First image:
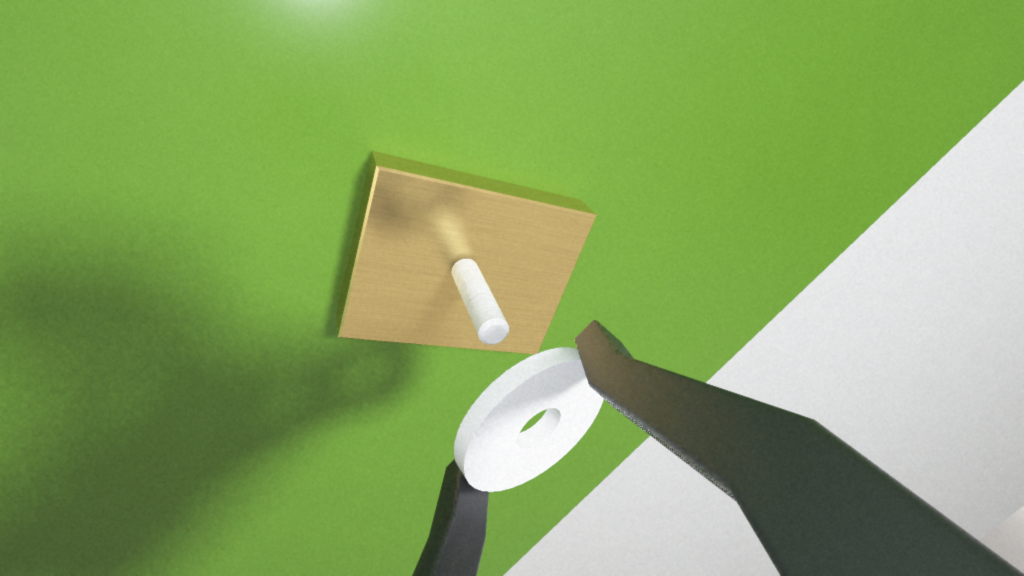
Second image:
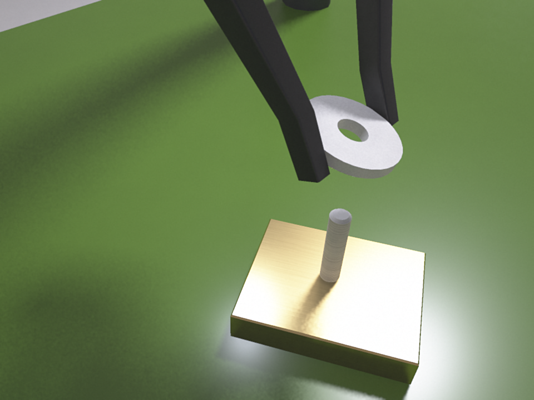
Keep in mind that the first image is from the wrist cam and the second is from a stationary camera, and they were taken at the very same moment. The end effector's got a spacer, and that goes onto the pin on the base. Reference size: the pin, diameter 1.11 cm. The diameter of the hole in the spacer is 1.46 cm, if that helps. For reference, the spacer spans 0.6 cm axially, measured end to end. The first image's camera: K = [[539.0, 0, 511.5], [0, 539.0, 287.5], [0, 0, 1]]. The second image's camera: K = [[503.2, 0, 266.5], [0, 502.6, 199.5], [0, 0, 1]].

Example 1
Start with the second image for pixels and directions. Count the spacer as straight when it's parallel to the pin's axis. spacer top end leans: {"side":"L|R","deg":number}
{"side":"R","deg":17}

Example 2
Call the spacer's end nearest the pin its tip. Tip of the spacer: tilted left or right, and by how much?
Left by 17°
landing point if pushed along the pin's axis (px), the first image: (488, 328)
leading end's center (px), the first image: (527, 414)
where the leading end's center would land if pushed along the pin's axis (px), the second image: (335, 210)
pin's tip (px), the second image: (341, 214)

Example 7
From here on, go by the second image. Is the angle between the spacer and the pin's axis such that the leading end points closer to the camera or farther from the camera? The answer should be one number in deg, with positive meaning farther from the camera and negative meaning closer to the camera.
1
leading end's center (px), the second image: (347, 139)
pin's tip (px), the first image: (494, 334)

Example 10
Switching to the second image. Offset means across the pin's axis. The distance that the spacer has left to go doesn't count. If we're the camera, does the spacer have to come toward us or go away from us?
toward us

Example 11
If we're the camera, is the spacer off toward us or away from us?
away from us
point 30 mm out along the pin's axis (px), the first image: (522, 392)
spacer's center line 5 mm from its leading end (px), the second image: (352, 131)
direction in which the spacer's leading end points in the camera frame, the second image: [-0.31, 0.65, 0.69]

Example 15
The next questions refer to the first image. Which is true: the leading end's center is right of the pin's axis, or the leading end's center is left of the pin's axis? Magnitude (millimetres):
left, 1 mm

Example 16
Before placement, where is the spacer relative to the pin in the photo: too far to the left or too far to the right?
It's too far to the left.

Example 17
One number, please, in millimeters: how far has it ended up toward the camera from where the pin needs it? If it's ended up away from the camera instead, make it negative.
+4 mm

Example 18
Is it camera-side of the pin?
Yes.
